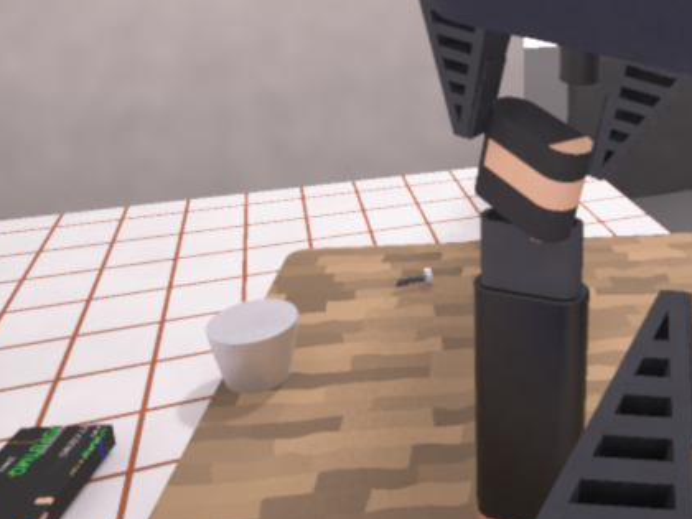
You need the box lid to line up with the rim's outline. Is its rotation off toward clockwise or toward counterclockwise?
It's off toward clockwise.
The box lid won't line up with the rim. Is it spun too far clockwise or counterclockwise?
It's spun 28° too far clockwise.
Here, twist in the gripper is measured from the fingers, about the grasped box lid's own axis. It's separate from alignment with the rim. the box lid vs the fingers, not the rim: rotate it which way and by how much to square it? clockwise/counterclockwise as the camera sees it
counterclockwise, 28°
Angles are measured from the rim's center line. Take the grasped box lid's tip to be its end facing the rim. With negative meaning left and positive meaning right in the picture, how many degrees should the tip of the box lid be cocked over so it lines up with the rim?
11°
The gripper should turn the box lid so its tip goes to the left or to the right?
So the tip goes to the right.
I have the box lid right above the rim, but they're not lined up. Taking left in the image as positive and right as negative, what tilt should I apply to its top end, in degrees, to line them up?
11°
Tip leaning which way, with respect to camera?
Away from the camera.
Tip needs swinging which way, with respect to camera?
Toward the camera.
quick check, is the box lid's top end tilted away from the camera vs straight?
no
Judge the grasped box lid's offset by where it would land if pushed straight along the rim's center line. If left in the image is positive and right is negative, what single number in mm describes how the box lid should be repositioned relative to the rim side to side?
-2.8 mm
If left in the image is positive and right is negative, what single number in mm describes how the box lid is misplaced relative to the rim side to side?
+2.8 mm
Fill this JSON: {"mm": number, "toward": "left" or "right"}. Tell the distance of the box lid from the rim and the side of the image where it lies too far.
{"mm": 2.8, "toward": "left"}
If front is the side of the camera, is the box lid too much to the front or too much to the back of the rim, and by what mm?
Too much to the front, 3.5 mm.
